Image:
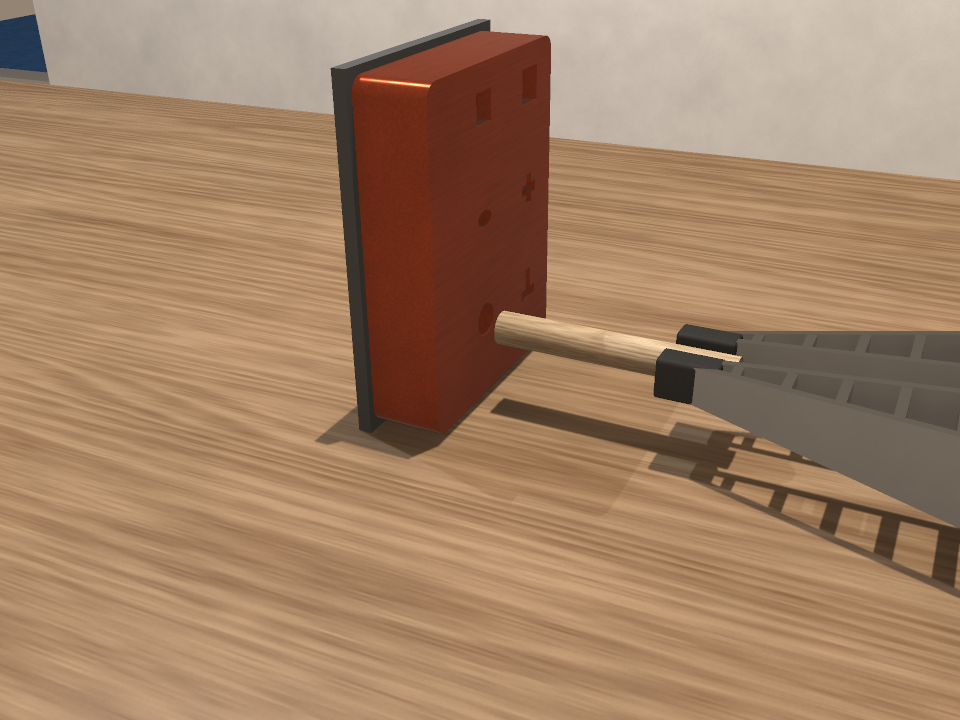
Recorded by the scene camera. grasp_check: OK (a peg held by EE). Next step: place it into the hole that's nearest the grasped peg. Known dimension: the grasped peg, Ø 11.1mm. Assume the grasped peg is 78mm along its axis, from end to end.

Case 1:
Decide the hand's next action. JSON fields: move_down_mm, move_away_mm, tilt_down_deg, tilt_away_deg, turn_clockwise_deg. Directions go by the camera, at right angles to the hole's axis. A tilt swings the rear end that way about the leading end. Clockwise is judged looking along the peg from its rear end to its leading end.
{"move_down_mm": -1.7, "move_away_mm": 0.6, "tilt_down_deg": 0, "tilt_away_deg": 0, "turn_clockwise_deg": 0}
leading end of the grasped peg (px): (501, 327)
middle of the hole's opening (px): (486, 318)
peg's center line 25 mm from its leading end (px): (572, 341)
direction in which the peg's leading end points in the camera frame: [-0.90, -0.20, 0.40]
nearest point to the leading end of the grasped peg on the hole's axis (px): (503, 322)
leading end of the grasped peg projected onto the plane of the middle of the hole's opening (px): (484, 323)
